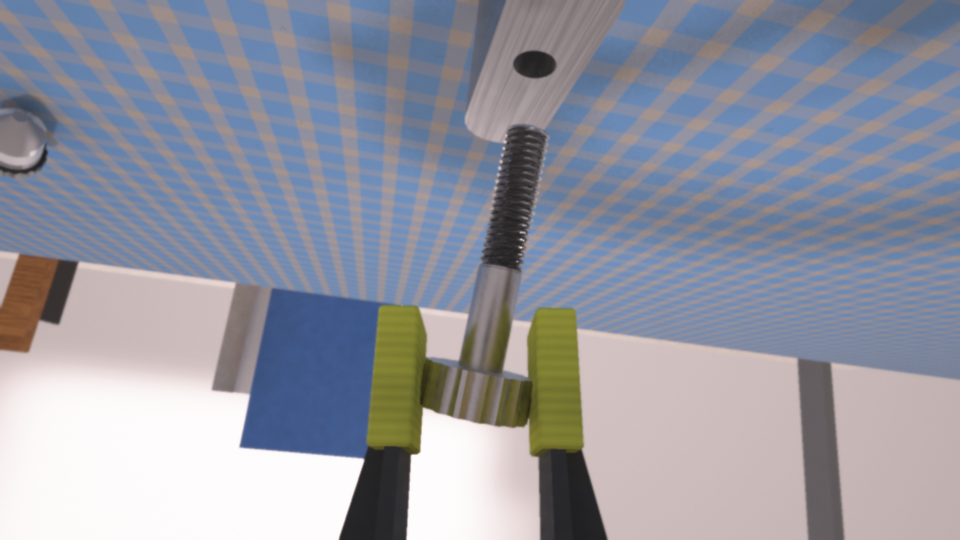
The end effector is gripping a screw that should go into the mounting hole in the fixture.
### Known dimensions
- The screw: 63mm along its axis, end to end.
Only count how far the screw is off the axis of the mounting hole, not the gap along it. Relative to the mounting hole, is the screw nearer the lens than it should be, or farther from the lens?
Nearer

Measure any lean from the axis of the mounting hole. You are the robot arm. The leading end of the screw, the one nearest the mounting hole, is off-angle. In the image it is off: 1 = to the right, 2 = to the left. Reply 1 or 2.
1

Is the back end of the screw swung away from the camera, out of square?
Yes
